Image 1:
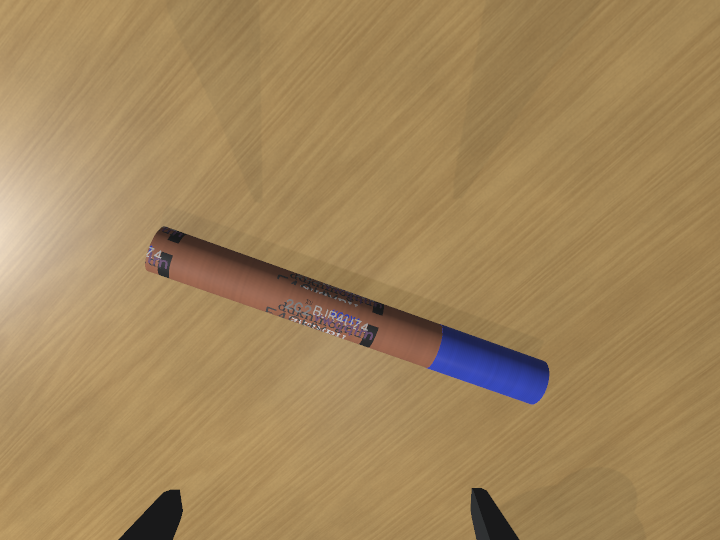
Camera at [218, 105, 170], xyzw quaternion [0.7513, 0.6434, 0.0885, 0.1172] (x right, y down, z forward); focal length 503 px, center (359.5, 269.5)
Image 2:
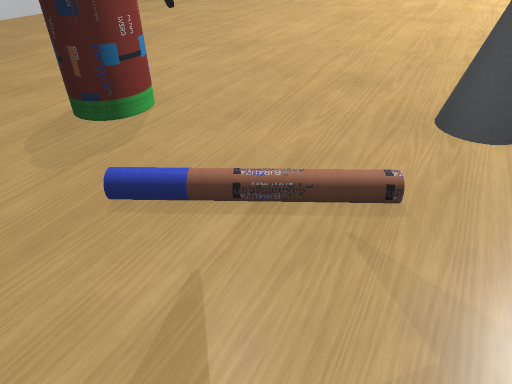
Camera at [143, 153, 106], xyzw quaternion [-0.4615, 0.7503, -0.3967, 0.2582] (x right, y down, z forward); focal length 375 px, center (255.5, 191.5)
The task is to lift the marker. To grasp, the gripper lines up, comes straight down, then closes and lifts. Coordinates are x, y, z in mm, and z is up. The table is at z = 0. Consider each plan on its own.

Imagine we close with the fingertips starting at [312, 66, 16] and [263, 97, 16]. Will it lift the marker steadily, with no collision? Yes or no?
No

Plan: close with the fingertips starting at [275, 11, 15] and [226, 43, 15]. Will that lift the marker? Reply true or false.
false

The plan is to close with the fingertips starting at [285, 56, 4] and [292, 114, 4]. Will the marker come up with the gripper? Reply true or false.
false

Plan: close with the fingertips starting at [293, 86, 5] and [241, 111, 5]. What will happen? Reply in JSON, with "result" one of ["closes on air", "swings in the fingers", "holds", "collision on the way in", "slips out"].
{"result": "holds"}

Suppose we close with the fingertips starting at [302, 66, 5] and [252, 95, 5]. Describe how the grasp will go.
It's held firmly, and lifts cleanly.

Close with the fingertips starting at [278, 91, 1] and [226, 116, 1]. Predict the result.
A finger hits the marker on the way in.

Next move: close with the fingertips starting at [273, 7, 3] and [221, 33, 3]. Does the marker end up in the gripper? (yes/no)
no

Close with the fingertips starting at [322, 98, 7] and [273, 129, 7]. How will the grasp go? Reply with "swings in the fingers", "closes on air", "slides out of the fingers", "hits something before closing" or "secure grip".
secure grip

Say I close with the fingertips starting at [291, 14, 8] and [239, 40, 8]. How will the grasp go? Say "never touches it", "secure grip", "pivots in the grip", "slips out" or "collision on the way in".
secure grip
